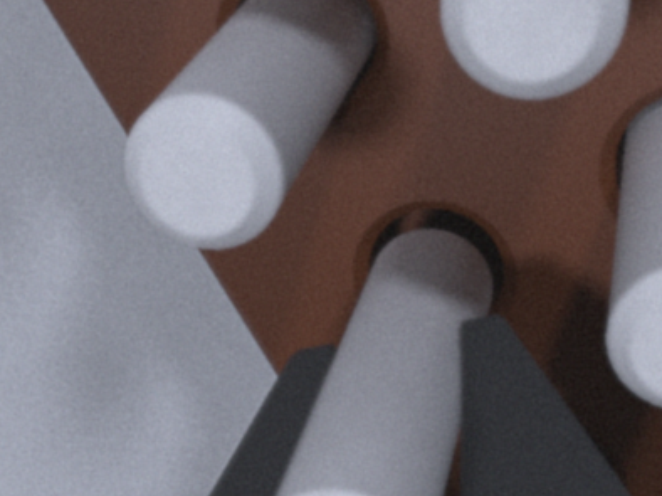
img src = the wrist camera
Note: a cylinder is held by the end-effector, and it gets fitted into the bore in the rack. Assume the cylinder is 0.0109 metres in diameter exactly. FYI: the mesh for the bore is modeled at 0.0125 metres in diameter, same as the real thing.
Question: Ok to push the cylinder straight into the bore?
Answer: Yes. It's lined up and straight, so push it straight in.
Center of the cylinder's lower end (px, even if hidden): x=433, y=278
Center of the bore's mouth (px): x=433, y=277
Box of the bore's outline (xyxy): [366, 213, 502, 338]
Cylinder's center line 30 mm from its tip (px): x=374, y=457
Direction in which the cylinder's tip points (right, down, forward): [0.22, -0.53, 0.82]
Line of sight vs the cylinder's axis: 27.1°
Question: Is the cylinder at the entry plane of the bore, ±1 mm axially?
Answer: Yes
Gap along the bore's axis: 0.2 mm
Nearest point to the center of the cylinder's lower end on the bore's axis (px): x=433, y=278
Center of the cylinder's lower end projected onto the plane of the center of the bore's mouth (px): x=434, y=277
